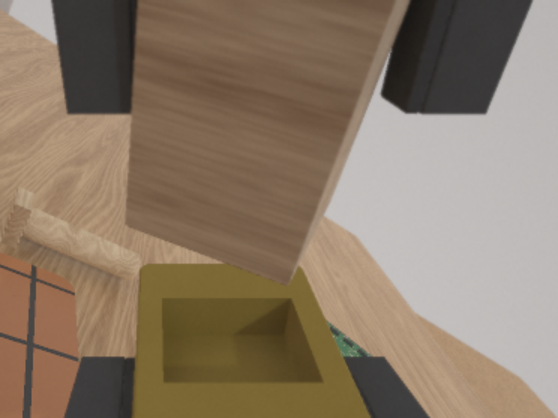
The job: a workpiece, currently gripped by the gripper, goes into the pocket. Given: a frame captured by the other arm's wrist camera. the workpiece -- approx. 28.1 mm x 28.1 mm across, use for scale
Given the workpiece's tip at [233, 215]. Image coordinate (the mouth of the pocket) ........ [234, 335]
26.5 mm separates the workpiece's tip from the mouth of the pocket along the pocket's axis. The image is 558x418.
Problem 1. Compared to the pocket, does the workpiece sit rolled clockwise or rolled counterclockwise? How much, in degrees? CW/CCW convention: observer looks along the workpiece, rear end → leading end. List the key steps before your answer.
Across its leading end, its midline runs from [165, 191] to [306, 241]
Matched to the pocket, that would run from [157, 208] to [307, 222]
So it's rolled about 26° clockwise
Answer: clockwise, 26°

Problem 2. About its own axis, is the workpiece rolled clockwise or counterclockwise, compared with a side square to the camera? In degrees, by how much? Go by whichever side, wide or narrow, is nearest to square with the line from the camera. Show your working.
Across its leading end, its midline runs from [165, 191] to [306, 241]
Square to the camera, that would run from [159, 199] to [308, 231]
So it's rolled about 13° clockwise
Answer: clockwise, 13°

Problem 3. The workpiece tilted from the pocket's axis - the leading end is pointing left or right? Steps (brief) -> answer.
Leading end at [233, 215]
30 mm back along its center line: [281, 17]
If it were straight, that would be at [253, 8]
The difference has a component of 27.9 px right
At about 7.51 px/mm, that's 27.9 / 7.51 = 3.7 mm
Its rear end leans asin(3.7 / 30) = 7° that way, so its leading end points left
Answer: left

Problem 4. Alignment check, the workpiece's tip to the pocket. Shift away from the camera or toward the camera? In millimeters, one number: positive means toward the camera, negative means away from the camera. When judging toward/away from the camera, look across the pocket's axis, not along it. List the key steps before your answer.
Leading end at [233, 215], pocket at [234, 335]
Gap along the axis ≈ 26.5 mm
Pushed straight in, it lands at [221, 338]
Its miss has a component of 3.5 px toward the camera
Scale that way ≈ 2.8 px/mm
Offset = 3.5 / 2.8 = 1.2 mm
Answer: -1.2

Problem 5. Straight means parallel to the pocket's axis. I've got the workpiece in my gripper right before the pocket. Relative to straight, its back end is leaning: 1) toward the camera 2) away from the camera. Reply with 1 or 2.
1

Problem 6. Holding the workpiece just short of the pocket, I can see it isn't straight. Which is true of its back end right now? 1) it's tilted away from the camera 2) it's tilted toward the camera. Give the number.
2

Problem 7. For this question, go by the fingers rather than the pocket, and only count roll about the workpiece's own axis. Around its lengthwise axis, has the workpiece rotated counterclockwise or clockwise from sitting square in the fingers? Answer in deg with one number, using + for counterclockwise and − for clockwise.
-26
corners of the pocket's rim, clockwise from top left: [161, 297], [291, 297], [323, 382], [163, 382]
